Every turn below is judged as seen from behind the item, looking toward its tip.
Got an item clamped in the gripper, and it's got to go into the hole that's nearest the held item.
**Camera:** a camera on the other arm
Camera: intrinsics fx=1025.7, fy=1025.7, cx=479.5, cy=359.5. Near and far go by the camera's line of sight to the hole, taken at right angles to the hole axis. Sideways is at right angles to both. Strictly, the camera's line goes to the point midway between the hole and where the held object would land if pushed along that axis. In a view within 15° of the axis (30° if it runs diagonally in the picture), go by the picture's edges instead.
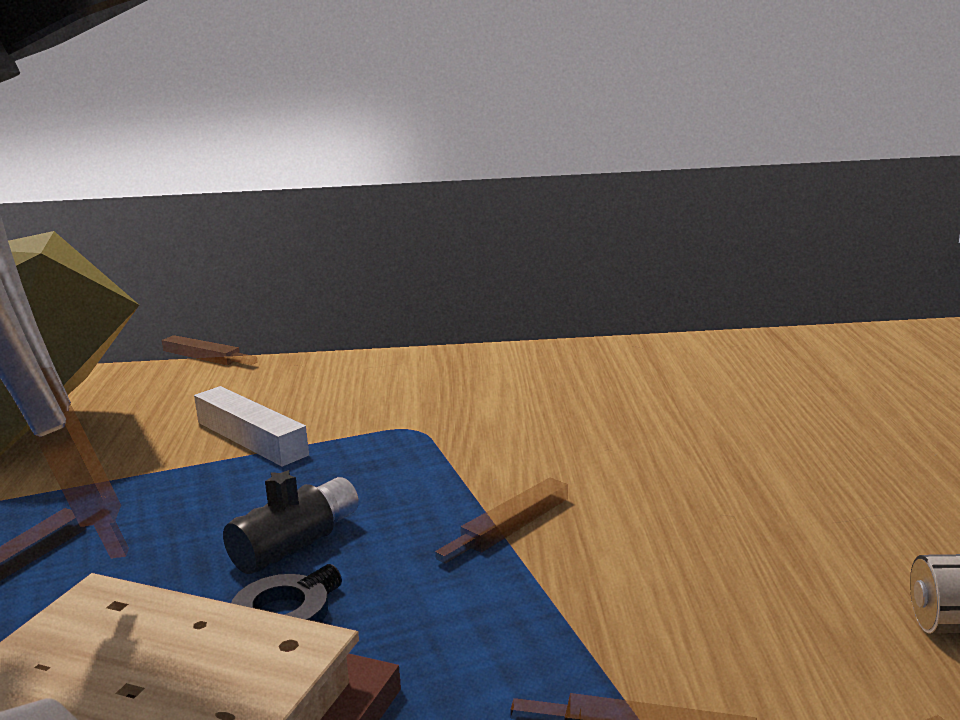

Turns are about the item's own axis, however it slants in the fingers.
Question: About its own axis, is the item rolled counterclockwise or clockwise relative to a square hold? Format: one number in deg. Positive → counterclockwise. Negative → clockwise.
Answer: -20
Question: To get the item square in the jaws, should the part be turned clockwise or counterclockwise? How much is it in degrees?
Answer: counterclockwise, 20 degrees
